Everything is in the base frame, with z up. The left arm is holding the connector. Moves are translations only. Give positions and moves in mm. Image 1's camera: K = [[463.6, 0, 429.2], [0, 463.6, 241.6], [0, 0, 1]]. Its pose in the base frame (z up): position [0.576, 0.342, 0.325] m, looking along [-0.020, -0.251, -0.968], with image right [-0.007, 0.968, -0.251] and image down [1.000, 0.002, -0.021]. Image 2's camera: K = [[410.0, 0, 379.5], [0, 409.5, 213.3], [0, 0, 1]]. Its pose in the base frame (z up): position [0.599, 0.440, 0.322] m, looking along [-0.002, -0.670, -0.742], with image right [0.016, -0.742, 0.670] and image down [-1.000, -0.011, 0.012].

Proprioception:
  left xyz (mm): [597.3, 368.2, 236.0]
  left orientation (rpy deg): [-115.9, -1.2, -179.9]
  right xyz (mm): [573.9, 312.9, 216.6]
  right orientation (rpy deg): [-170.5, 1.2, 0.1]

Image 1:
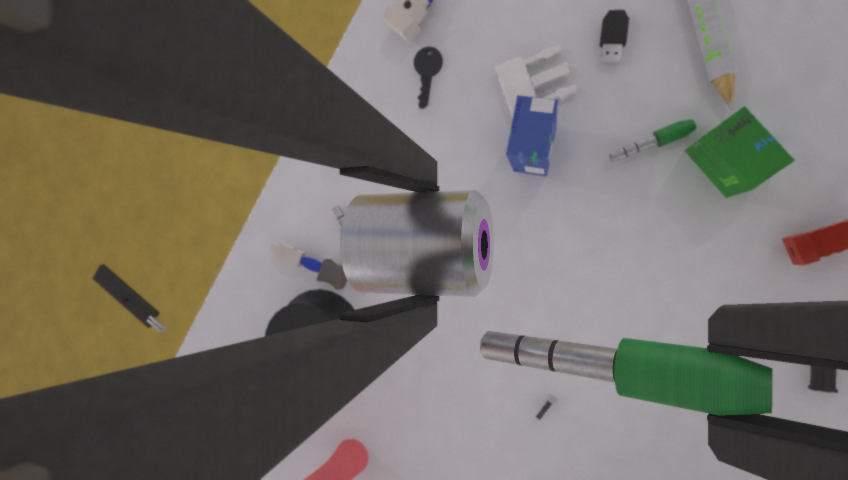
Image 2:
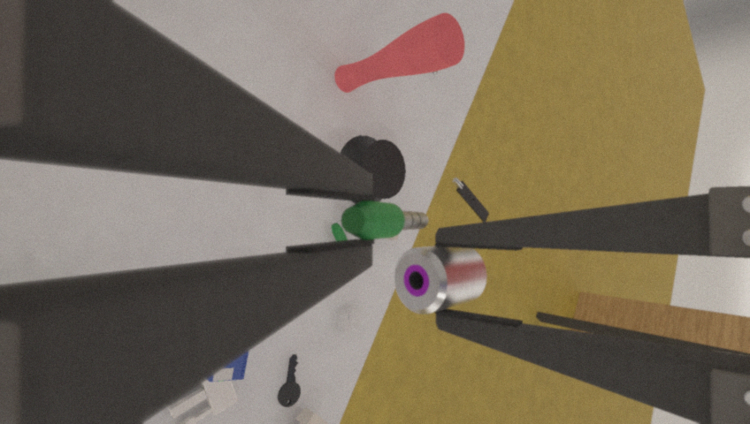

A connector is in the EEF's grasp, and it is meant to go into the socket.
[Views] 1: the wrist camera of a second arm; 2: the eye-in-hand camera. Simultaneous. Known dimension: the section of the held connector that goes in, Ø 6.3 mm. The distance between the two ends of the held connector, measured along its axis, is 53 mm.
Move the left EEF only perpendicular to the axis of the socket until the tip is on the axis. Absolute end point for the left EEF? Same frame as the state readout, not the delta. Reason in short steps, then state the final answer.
Now at [597.3, 368.2, 236.0]
Move by [-22.7, 0.2, -2.4]
x: 597.3 - 22.7 = 574.6
y: 368.2 + 0.2 = 368.4
z: 236.0 - 2.4 = 233.6
Answer: [574.6, 368.4, 233.6]
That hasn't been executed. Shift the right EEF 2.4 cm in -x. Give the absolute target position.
[549.9, 312.9, 216.6]
